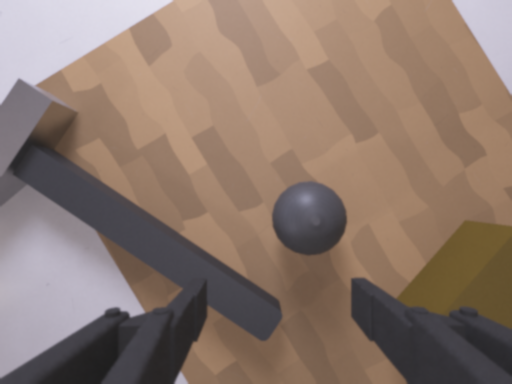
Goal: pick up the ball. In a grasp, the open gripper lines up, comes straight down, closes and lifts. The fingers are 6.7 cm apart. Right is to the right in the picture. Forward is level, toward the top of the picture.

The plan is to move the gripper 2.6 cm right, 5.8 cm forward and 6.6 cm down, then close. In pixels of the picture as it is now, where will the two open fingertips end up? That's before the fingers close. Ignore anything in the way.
(261, 181) and (355, 180)

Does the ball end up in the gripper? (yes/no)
no

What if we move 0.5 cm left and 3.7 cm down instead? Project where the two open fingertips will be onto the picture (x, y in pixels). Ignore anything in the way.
(209, 274) and (321, 274)

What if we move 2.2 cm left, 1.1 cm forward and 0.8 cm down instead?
(166, 268) and (300, 268)

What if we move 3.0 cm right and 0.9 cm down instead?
(269, 290) and (403, 290)

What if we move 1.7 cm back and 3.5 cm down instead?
(217, 303) and (330, 303)

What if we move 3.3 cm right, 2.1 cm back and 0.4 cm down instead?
(276, 338) and (416, 338)

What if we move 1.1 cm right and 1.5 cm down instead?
(233, 287) and (362, 286)

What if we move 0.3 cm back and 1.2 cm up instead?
(202, 315) and (360, 314)

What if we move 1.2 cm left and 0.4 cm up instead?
(179, 300) and (326, 300)
